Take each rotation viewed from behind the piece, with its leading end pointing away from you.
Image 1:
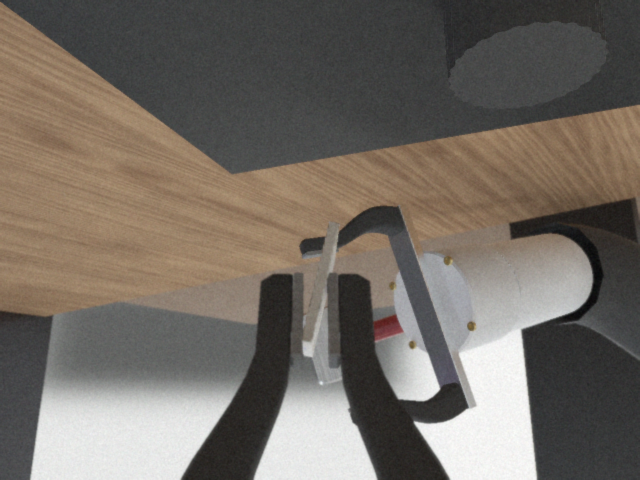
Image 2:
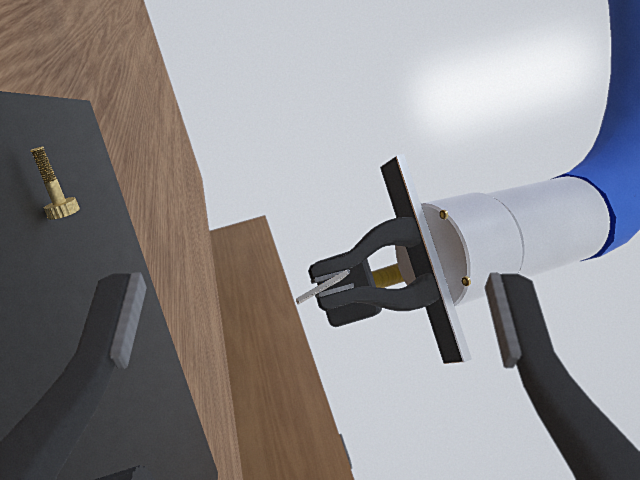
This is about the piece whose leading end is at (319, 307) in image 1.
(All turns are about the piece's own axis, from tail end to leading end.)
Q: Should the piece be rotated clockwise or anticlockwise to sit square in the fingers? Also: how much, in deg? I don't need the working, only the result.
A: Anticlockwise, 13°
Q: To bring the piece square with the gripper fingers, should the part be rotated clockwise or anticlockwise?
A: Anticlockwise
